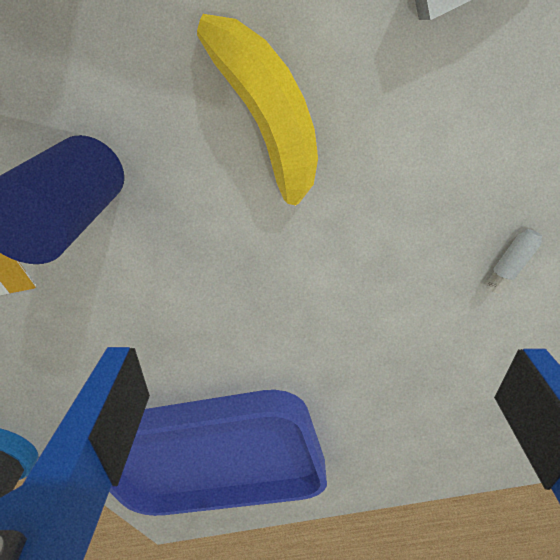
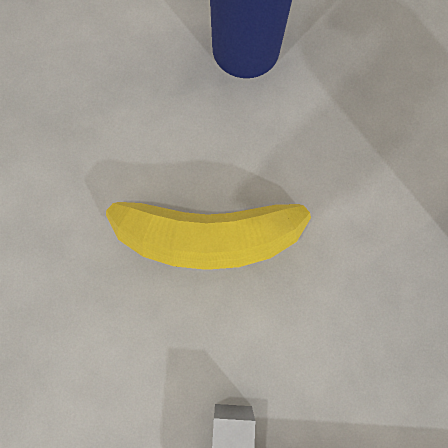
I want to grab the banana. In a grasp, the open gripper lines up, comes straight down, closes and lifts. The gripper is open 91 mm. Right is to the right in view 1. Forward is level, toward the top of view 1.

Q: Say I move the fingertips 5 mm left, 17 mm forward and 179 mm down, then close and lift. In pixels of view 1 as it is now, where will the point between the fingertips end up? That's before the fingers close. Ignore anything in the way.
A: (292, 129)

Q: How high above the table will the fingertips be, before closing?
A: 10 mm

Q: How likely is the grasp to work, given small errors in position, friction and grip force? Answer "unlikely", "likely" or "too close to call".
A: likely

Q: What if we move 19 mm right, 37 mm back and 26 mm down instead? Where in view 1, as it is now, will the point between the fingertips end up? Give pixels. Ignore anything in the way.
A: (362, 387)

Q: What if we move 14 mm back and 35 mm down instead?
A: (312, 323)

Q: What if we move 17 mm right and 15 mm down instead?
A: (378, 332)
